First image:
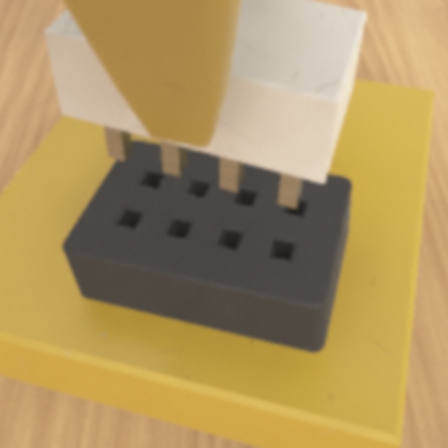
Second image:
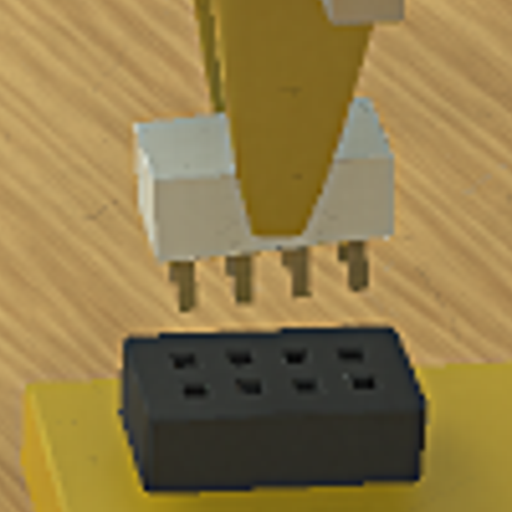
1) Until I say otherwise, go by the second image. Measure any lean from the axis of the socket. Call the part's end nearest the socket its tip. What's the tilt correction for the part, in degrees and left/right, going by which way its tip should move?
6° left
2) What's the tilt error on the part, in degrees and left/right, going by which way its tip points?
6° right
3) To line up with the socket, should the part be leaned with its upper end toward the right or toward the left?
Its upper end should be leaned toward the right.
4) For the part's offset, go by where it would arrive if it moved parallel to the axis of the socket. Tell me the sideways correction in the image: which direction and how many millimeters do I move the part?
Right, 1.9 mm
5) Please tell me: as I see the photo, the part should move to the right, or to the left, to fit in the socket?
To the right
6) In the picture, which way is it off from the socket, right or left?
left
